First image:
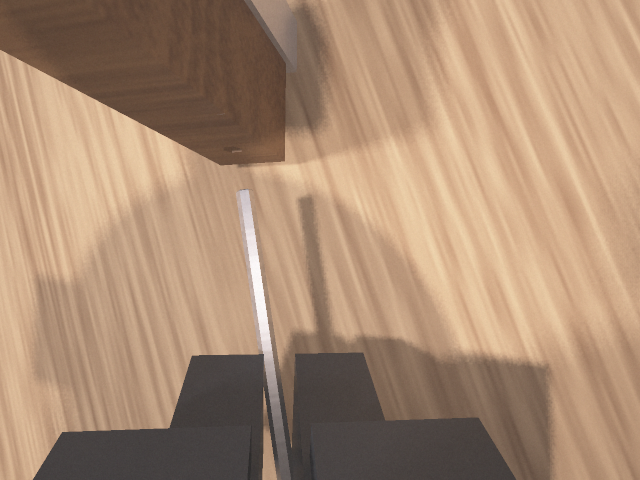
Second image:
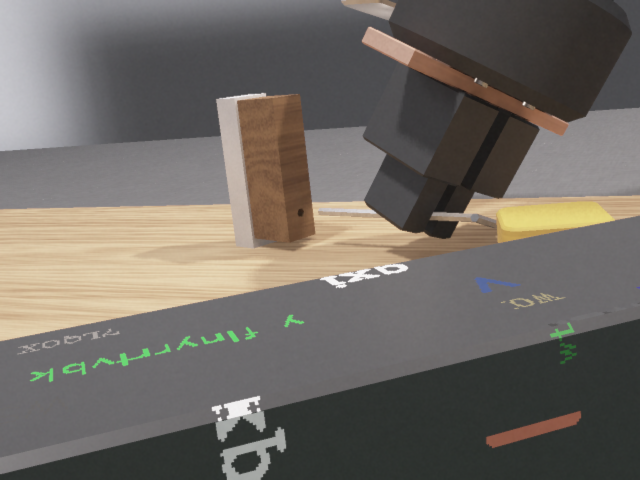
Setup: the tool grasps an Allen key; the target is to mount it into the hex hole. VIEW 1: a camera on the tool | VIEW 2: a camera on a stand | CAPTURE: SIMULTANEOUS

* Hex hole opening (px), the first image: [232, 149]
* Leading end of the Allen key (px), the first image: [244, 190]
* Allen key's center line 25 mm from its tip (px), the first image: [262, 313]
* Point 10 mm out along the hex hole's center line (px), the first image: [231, 197]
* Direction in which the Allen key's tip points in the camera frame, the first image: [-0.16, -0.98, 0.10]
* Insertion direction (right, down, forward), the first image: [0.00, -1.00, 0.08]
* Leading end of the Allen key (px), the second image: [319, 211]
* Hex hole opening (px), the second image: [300, 212]
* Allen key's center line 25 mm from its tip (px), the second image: [369, 213]
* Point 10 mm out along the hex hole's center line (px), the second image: [316, 214]
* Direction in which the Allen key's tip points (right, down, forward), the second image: [-0.82, -0.06, 0.57]
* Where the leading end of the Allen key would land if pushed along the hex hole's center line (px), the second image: [305, 210]
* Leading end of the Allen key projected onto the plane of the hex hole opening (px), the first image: [245, 147]
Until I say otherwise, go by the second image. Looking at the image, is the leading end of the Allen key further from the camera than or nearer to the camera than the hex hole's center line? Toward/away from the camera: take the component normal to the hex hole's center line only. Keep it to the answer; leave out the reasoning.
Further
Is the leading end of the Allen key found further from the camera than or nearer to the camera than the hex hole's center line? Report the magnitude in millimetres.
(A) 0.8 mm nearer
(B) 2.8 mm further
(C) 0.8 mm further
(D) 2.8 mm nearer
B
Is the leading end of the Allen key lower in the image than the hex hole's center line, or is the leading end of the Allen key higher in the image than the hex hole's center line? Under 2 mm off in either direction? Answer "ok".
ok
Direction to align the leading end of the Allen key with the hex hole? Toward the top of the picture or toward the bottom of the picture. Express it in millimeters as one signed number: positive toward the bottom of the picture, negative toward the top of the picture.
1.3
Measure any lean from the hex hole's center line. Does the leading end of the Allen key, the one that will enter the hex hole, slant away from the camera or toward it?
toward
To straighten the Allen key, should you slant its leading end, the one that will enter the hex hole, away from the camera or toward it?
away
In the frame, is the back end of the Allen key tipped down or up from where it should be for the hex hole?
up
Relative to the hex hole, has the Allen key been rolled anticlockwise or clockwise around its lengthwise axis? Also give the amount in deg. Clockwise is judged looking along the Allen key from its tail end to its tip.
Hard to tell from this view: probably between 27° clockwise and 3° anticlockwise. I'd look again from closer, or from another side.
